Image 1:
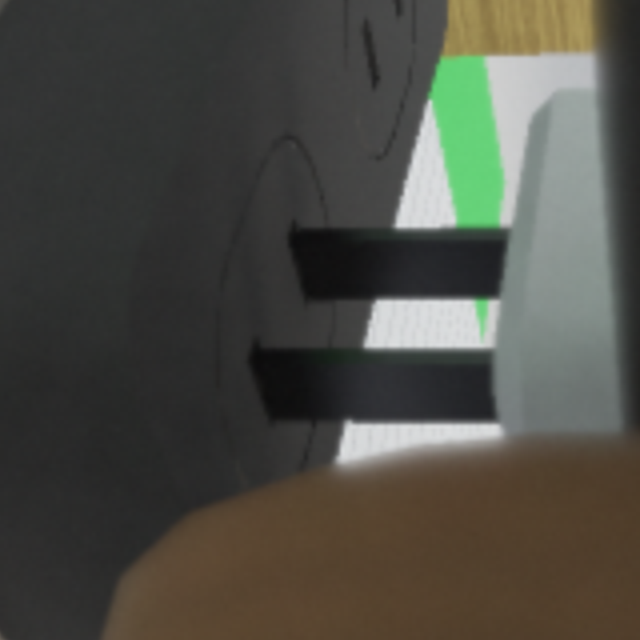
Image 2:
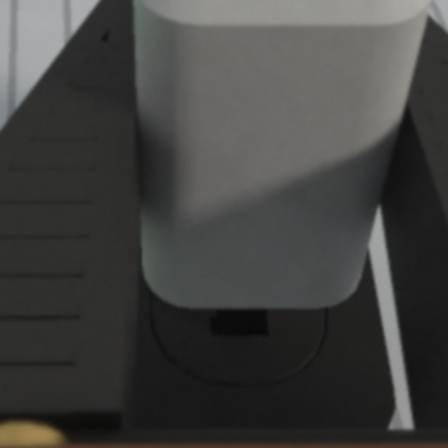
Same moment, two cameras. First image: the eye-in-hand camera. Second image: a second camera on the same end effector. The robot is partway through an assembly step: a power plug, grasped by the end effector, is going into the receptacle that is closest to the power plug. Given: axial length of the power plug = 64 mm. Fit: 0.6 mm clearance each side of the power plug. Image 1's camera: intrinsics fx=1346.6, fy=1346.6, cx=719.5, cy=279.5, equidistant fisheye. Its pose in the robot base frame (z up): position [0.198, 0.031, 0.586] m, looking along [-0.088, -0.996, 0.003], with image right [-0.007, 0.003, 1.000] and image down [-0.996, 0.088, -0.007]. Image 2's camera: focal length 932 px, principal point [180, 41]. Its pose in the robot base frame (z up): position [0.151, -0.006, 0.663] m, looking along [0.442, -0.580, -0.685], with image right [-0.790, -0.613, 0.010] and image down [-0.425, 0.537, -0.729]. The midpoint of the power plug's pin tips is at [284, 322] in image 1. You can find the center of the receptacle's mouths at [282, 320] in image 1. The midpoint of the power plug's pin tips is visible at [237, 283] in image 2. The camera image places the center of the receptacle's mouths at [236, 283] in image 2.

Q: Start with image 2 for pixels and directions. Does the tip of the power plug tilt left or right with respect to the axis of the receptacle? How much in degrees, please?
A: 0.0 degrees
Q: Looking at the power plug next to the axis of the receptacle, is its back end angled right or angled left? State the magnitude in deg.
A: 0.0 degrees
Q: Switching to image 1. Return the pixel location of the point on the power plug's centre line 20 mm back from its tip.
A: [545, 322]
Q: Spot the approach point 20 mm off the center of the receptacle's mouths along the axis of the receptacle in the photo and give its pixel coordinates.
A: [543, 320]
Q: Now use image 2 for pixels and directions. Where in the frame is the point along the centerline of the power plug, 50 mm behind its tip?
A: [263, 2]
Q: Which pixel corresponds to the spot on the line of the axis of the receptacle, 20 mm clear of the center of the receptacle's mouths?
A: [245, 191]
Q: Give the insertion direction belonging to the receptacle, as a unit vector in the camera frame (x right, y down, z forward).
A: [-0.01, 0.73, 0.68]
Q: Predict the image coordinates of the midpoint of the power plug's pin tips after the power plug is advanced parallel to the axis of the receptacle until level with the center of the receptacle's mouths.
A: [237, 284]
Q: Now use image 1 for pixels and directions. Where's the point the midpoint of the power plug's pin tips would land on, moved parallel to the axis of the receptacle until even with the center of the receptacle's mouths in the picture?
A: [282, 322]
